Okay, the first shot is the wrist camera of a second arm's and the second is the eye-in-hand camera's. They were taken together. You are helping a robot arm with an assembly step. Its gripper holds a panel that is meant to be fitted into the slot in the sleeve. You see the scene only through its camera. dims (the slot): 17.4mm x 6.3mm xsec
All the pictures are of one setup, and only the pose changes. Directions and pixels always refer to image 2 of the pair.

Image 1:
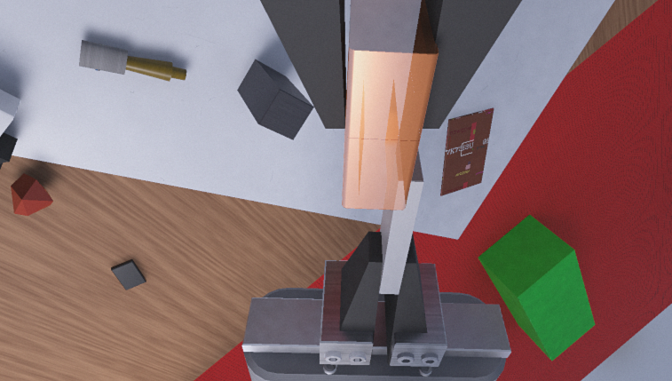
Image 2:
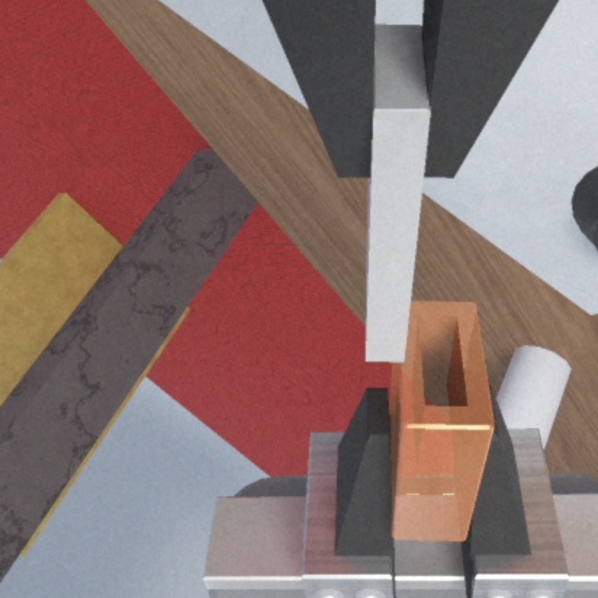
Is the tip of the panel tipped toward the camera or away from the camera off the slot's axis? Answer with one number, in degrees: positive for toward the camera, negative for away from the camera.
-4
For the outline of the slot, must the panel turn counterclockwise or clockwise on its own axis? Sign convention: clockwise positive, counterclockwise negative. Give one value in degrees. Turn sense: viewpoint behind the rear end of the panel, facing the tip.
0
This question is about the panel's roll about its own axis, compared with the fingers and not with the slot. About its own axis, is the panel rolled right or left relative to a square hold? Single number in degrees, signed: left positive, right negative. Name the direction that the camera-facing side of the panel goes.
0
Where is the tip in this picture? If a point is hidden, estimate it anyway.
(383, 317)
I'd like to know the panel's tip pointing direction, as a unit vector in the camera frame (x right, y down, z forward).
[0.01, 0.67, 0.74]

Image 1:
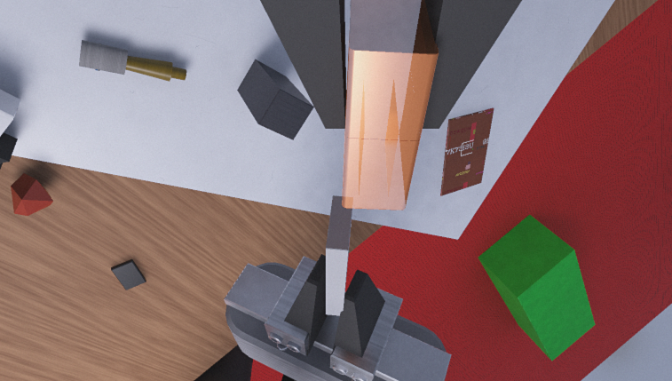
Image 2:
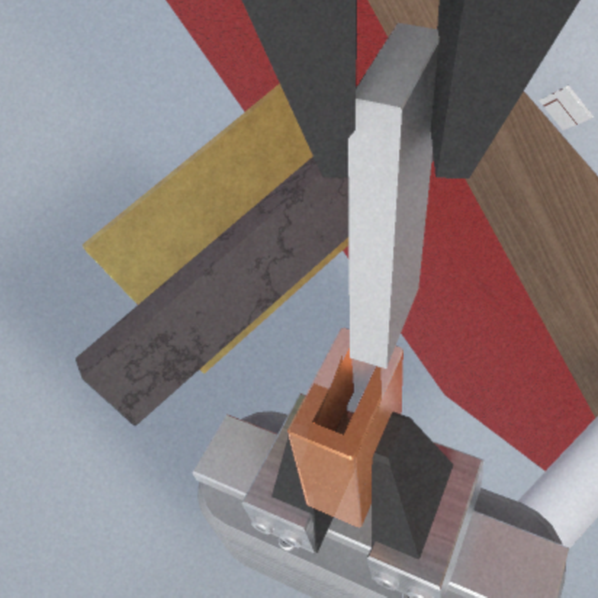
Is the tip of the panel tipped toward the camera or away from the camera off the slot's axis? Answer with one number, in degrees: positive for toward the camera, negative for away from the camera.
5
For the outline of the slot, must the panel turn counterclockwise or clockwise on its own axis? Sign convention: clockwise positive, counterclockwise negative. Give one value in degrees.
4
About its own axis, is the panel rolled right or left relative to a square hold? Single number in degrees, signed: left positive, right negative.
19
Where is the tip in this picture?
(385, 322)
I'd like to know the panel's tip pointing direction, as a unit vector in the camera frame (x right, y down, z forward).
[0.02, 0.69, 0.72]

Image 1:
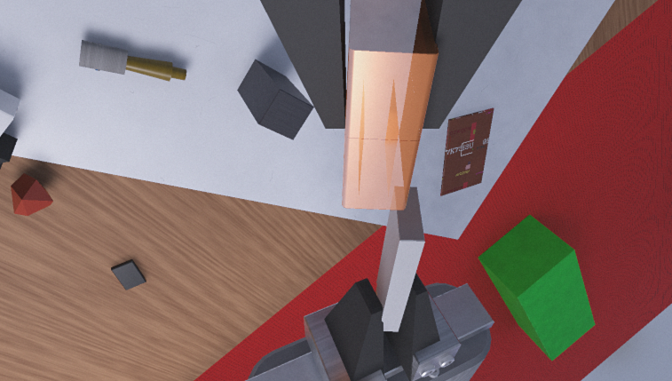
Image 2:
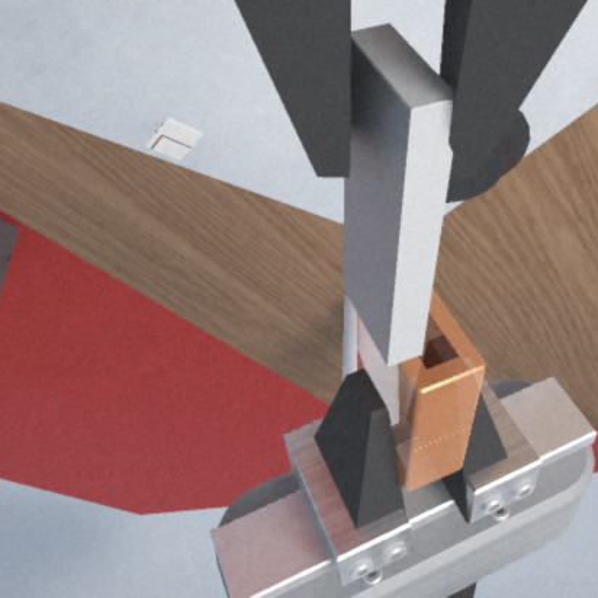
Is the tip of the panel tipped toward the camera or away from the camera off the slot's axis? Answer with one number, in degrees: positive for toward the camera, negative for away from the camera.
0
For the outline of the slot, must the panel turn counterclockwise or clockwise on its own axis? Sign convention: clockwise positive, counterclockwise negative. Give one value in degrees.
-1
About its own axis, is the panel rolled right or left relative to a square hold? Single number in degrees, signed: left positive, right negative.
-25
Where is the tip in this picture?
(380, 320)
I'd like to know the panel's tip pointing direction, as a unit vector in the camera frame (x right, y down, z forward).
[0.00, 0.68, 0.73]

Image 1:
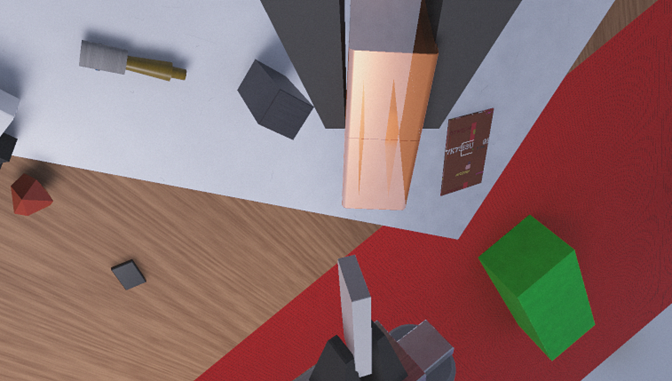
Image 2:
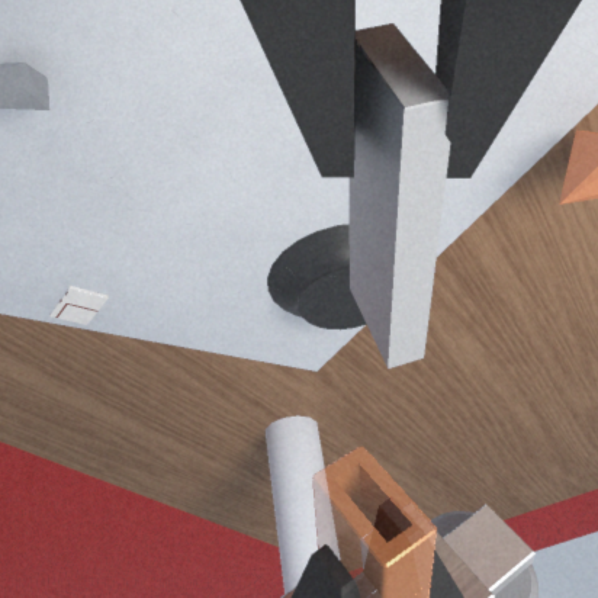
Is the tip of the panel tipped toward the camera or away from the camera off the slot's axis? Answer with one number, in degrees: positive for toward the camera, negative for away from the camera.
-8
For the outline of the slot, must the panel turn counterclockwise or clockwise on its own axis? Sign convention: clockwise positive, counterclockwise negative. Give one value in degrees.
-17
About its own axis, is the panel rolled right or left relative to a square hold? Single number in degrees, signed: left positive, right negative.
-21
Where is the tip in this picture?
(385, 322)
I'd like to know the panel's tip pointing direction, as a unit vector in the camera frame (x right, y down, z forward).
[0.02, 0.69, 0.72]
